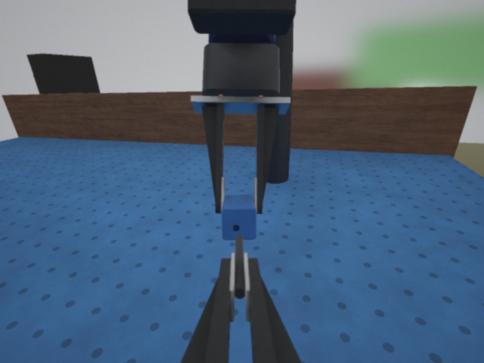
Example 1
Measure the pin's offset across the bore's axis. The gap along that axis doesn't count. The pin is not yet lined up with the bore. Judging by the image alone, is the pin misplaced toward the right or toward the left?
Toward the right
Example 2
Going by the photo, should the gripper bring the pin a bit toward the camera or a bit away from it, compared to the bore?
A bit away from the camera, 2 mm.
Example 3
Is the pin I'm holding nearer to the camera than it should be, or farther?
It's nearer than it should be.
